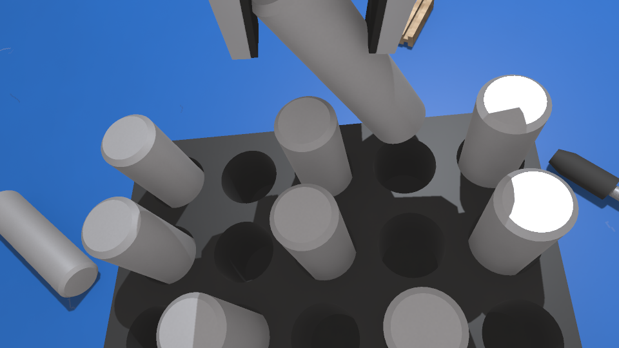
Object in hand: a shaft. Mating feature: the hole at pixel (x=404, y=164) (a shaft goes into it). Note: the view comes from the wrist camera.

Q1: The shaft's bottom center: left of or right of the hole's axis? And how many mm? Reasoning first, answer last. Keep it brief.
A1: Bottom at x=400, y=120, hole at x=404, y=164
Gap along the axis ≈ 12.3 mm
Pushed straight in, it lands at x=400, y=135
Its miss has a component of 3.8 px left
Scale that way ≈ 2.45 px/mm
Offset = 3.8 / 2.45 = 1.6 mm
Answer: 1.6 mm left
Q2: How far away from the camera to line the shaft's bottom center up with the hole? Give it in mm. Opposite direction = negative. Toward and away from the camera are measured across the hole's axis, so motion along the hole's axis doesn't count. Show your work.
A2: Bottom at x=400, y=120, hole at x=404, y=164
Gap along the axis ≈ 12.3 mm
Pushed straight in, it lands at x=400, y=135
Its miss has a component of 29.3 px away from the camera
Scale that way ≈ 2.14 px/mm
Offset = 29.3 / 2.14 = 13.7 mm
Answer: -13.7
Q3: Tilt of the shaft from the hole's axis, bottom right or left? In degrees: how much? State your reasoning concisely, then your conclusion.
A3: Bottom at x=400, y=120
50 mm back along its center line: x=338, y=47
If it were straight, that would be at x=399, y=34
The difference has a component of 62.0 px left
At about 3.33 px/mm, that's 62.0 / 3.33 = 18.6 mm
Its back end leans asin(18.6 / 50) = 22° that way, so its bottom points right
Answer: 22° right
